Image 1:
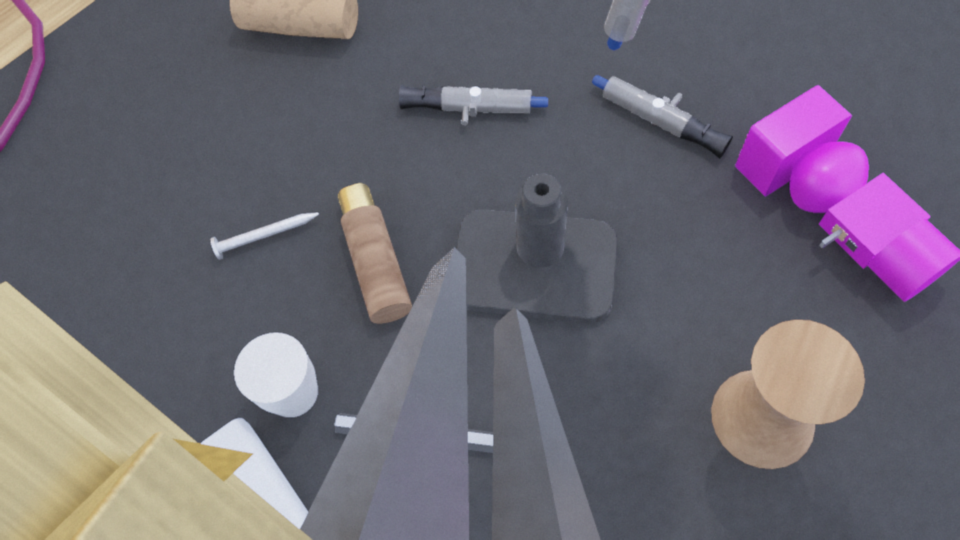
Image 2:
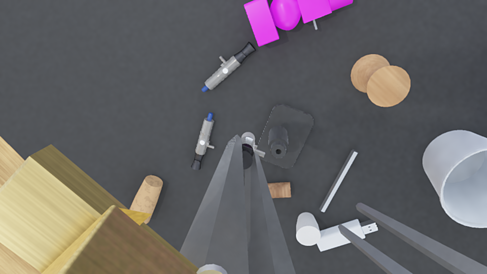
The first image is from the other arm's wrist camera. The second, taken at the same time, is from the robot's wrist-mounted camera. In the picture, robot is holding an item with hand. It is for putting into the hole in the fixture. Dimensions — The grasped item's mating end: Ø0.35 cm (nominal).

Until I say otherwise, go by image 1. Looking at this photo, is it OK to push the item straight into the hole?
Not yet. Tilt the item's back end 9.9 deg left, pivoting on its tip. Shift the item 15.4 mm left and 24.9 mm toward the camera. Then push it straight in.
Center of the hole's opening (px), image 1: (541, 189)
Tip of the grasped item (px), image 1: (613, 46)
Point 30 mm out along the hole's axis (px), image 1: (543, 123)
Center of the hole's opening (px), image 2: (278, 151)
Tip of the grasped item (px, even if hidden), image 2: (248, 136)
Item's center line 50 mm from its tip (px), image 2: (243, 159)
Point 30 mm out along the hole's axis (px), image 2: (278, 172)
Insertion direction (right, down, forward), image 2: [0.09, -0.37, 0.92]
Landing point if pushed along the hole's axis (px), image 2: (252, 120)
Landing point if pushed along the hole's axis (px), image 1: (603, 118)

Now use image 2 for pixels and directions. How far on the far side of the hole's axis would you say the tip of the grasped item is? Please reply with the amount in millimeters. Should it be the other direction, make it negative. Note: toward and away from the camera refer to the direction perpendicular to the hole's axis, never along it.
-21.6

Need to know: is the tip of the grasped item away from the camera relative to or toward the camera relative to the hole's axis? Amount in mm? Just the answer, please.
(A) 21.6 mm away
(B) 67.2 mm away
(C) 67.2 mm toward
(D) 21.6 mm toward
D
